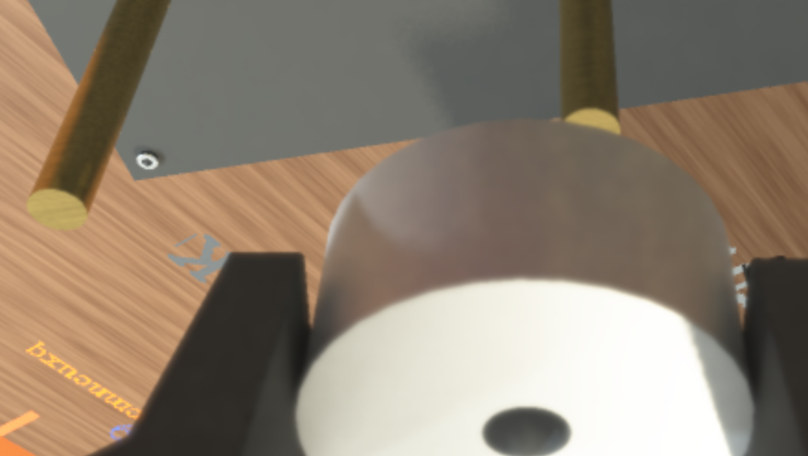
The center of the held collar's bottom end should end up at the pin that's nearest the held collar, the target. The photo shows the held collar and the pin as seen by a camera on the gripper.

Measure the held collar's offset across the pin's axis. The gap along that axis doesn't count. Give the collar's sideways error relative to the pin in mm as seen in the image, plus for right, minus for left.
-7.3 mm
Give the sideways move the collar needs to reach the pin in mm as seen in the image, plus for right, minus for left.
+7.3 mm
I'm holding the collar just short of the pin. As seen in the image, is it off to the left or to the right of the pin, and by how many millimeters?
To the left, 7.3 mm
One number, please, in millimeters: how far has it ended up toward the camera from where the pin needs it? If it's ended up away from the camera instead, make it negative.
+6.2 mm
